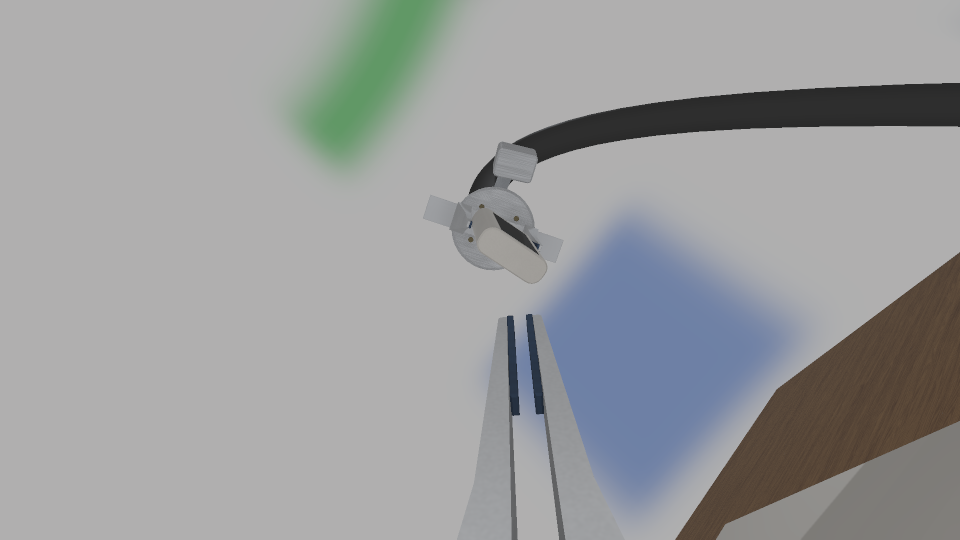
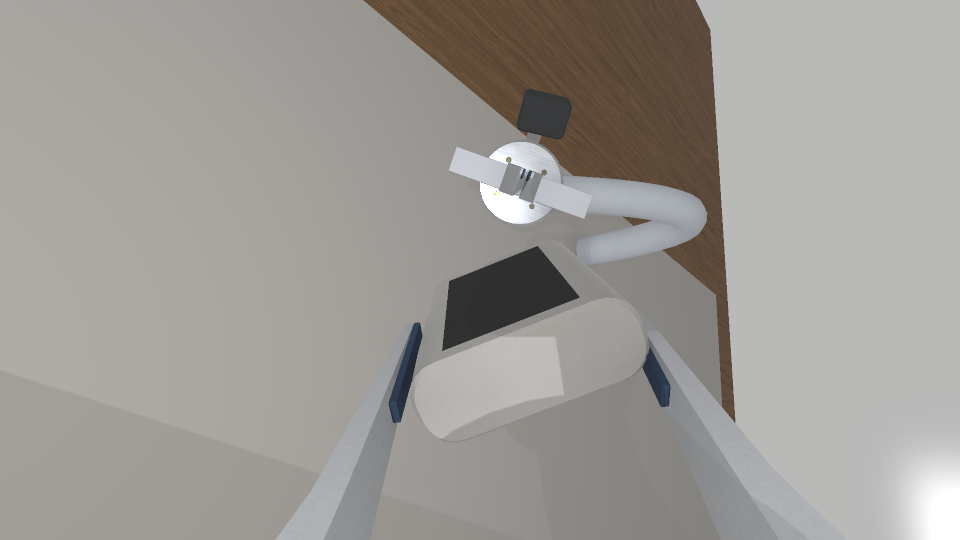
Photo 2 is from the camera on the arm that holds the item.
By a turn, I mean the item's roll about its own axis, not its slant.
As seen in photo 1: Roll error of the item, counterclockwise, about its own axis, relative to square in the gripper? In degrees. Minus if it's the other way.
-16
